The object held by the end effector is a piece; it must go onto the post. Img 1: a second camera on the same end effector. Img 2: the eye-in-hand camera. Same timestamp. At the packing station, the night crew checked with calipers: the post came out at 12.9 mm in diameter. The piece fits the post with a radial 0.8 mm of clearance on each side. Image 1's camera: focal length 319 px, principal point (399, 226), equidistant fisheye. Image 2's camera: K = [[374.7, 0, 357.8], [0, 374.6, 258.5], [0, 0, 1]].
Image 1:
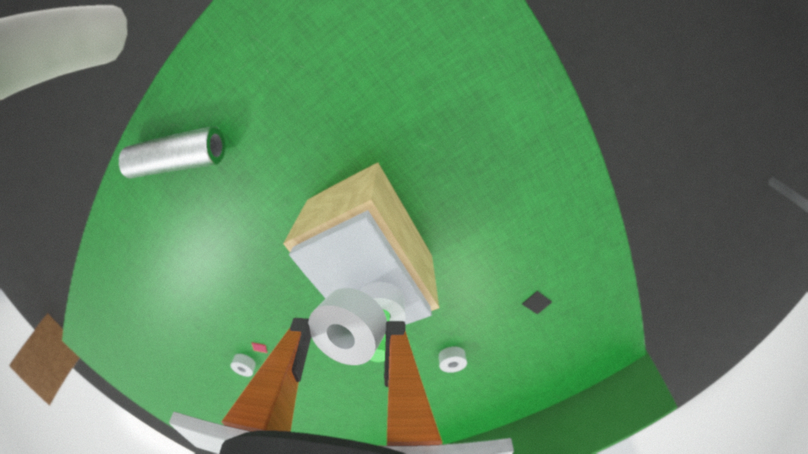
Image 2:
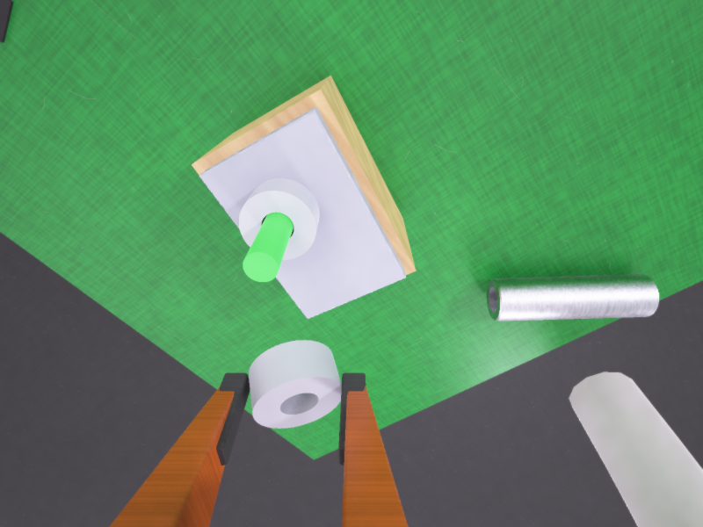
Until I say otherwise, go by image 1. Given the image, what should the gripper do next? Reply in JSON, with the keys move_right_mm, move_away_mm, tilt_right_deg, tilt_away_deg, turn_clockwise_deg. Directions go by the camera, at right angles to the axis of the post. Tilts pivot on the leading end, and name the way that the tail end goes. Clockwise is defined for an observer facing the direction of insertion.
{"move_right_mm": 14.1, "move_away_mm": 41.0, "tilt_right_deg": 19, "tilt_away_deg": 9, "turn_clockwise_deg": 0}
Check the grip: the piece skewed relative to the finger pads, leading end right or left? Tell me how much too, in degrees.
Right, 17 degrees
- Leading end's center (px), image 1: (355, 317)
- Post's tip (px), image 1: (377, 355)
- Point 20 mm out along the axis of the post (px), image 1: (376, 383)
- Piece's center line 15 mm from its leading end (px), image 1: (341, 335)
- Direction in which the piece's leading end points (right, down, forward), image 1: [0.30, -0.32, 0.90]
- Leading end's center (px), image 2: (292, 366)
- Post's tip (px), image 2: (260, 267)
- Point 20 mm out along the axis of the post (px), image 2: (246, 300)
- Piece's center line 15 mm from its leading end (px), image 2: (298, 400)
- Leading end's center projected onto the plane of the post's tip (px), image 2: (294, 352)
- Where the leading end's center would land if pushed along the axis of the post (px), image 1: (356, 306)
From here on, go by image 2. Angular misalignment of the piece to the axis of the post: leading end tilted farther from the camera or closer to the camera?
Closer
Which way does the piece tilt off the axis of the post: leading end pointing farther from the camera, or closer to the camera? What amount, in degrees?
Closer, 5 degrees
